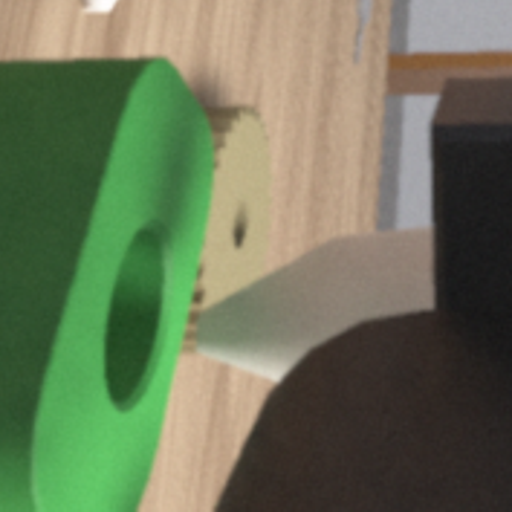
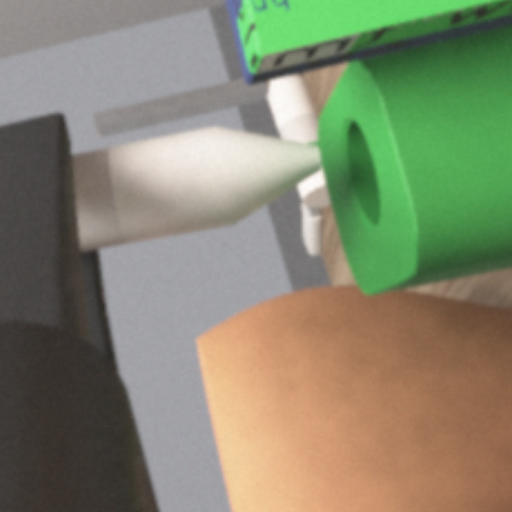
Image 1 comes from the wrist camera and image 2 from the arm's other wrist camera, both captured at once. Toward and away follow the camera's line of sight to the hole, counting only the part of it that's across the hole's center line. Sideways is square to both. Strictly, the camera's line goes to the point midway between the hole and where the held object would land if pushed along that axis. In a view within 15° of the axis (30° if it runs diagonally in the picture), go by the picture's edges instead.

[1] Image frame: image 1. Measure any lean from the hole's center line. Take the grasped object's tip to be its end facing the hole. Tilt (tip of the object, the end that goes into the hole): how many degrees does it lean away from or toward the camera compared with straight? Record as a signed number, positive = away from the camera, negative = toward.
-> -5°
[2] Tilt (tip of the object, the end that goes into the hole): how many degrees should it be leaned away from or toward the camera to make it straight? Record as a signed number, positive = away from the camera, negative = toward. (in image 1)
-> 5°
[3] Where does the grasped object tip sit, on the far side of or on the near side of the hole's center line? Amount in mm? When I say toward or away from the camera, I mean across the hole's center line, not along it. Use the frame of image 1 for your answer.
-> 4 mm to the far side
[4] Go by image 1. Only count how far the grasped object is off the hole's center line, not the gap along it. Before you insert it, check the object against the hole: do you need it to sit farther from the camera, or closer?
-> Closer
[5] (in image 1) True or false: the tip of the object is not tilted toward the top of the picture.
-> True
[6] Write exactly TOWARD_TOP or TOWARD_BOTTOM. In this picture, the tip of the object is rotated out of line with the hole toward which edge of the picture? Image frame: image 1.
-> TOWARD_BOTTOM
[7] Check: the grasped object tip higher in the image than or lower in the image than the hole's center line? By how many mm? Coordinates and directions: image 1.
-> 2 mm lower
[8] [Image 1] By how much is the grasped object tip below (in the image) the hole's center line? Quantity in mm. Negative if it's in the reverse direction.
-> +2
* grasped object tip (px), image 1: [200, 331]
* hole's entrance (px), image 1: [141, 312]
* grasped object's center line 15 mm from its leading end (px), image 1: [320, 318]
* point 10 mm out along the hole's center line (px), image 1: [221, 310]
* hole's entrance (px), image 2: [359, 174]
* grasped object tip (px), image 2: [318, 158]
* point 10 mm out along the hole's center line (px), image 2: [303, 185]
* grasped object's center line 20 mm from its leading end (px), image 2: [208, 178]
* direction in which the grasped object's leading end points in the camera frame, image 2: [0.96, -0.18, -0.23]
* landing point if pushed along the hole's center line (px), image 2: [354, 150]
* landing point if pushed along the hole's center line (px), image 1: [149, 333]
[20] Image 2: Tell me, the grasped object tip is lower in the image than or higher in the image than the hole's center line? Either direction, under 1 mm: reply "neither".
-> higher
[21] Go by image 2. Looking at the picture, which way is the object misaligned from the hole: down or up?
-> Up
